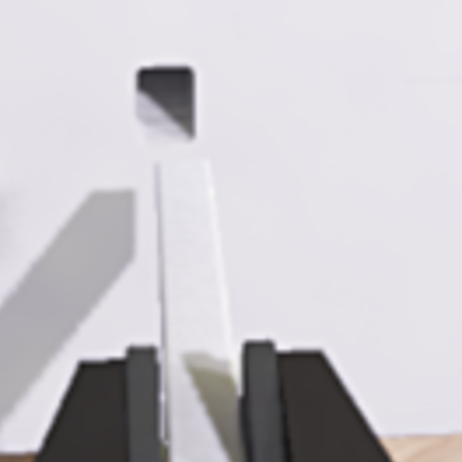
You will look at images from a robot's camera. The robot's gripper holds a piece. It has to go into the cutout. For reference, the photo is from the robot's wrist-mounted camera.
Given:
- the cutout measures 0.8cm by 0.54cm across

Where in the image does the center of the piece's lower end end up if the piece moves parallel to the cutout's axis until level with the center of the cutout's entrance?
(177, 125)

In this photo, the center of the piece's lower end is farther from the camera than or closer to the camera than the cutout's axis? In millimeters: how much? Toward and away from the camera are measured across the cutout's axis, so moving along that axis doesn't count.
farther, 2 mm

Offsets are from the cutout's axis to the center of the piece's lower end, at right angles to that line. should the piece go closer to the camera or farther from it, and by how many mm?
closer to the camera, 2 mm

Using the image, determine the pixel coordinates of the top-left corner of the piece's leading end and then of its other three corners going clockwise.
(160, 164), (203, 162), (205, 231), (162, 232)

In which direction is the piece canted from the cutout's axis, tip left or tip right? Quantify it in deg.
0°

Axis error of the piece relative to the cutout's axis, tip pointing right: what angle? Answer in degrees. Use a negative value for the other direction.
0

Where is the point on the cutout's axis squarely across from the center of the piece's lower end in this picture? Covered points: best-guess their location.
(170, 176)

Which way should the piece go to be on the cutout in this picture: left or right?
left

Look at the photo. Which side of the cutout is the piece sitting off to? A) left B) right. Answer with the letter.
B

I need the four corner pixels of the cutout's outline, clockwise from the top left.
(133, 66), (195, 64), (196, 143), (136, 145)

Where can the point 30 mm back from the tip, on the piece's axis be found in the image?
(198, 390)

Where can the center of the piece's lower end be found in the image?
(183, 197)

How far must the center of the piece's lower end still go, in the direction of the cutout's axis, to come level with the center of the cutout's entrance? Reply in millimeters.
12 mm

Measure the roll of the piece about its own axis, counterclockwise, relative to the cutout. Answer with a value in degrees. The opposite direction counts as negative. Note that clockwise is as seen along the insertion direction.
0

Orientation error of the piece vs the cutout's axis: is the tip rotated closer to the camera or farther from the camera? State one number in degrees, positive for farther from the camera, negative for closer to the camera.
8

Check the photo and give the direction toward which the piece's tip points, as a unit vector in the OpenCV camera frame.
[-0.03, -0.26, 0.96]

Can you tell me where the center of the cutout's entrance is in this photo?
(165, 105)

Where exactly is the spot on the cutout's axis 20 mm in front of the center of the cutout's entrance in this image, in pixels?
(173, 229)
